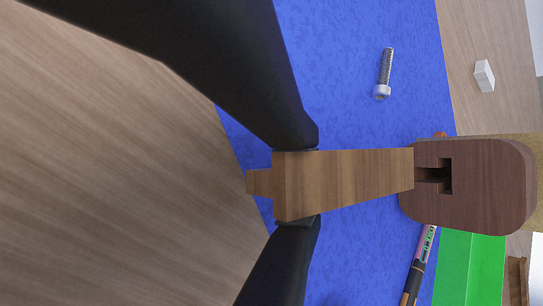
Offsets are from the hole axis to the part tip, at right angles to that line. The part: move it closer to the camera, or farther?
Closer

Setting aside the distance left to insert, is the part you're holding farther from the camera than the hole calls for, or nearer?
Farther

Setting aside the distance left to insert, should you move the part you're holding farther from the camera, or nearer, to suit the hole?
Nearer

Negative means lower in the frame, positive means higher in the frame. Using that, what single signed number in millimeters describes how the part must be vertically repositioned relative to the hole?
-7 mm

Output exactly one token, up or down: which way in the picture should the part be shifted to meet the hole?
down
